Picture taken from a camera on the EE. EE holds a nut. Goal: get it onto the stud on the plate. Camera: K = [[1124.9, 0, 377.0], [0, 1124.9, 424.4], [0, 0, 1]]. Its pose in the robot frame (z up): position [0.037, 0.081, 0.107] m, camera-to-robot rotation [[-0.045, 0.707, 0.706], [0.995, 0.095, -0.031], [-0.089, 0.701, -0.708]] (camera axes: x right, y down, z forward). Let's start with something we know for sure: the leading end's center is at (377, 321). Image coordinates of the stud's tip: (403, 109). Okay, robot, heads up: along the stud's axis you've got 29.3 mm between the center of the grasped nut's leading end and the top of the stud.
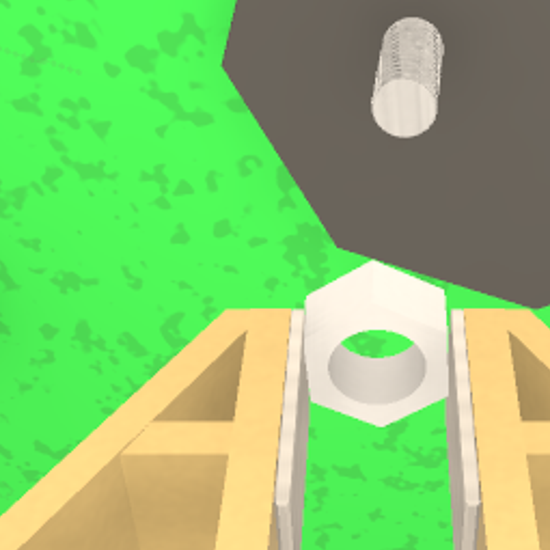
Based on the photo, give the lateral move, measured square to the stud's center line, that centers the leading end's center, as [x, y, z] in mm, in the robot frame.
[-0.4, -0.3, 0.0]
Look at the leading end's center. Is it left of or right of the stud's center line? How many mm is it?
Right, 0.3 mm
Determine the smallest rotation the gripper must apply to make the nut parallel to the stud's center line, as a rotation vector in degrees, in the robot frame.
[5, 2, 0]
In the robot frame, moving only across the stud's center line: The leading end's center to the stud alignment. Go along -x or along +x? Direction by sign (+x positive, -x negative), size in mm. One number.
-0.4
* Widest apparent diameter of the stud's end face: 65 px
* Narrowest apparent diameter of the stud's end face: 58 px
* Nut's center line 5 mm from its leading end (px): (377, 367)
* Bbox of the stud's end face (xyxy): [371, 80, 436, 138]
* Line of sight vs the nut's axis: 38 degrees
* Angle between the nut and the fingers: 0 degrees
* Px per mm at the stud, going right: 11.2
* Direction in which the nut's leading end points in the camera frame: [0.00, -0.69, 0.73]
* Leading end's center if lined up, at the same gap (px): (373, 317)
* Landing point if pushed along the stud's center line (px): (406, 114)
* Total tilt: 5 degrees
